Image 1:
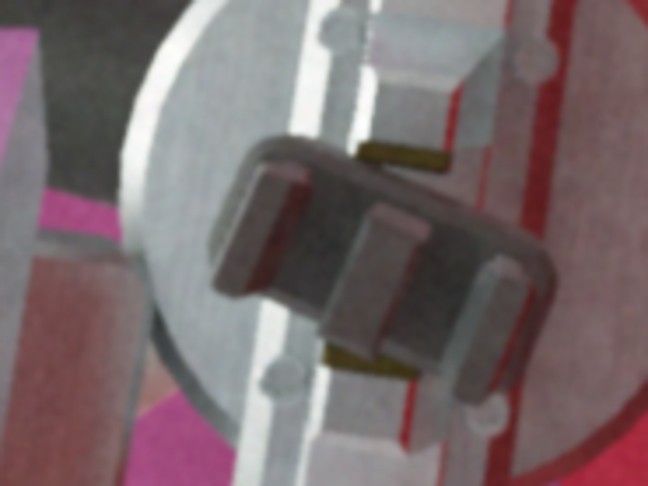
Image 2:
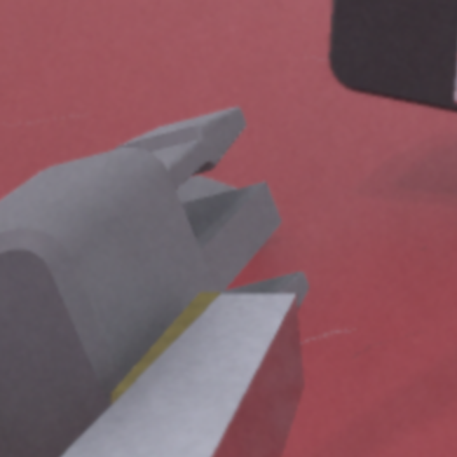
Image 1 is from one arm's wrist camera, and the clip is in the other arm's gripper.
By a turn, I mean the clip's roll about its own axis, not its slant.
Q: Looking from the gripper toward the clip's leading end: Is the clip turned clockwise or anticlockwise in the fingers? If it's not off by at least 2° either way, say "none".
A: Anticlockwise

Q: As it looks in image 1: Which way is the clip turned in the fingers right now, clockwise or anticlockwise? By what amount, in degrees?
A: Clockwise, 15°
